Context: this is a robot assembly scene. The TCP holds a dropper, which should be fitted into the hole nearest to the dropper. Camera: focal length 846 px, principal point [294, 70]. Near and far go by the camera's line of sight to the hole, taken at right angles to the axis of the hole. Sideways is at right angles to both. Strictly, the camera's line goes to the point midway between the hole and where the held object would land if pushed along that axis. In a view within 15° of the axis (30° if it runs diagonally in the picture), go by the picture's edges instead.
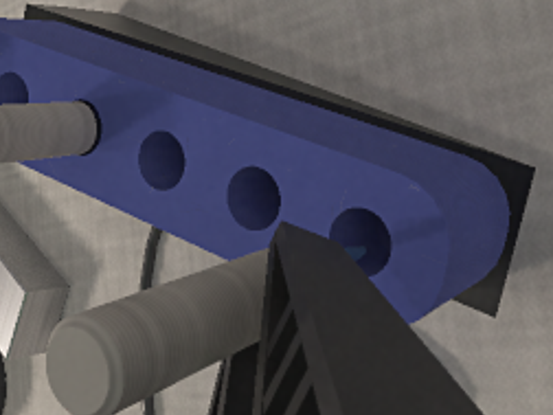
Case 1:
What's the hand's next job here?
It's lined up and straight, so slide it straight in.
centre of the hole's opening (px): [359, 242]
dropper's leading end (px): [362, 250]
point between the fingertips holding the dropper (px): [282, 287]
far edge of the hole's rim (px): [331, 253]
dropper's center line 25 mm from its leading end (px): [280, 284]
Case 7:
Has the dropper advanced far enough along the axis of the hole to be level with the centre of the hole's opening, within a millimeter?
yes
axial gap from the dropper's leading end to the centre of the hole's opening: 0.2 mm
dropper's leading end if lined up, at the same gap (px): [359, 242]
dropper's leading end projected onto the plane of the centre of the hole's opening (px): [363, 250]
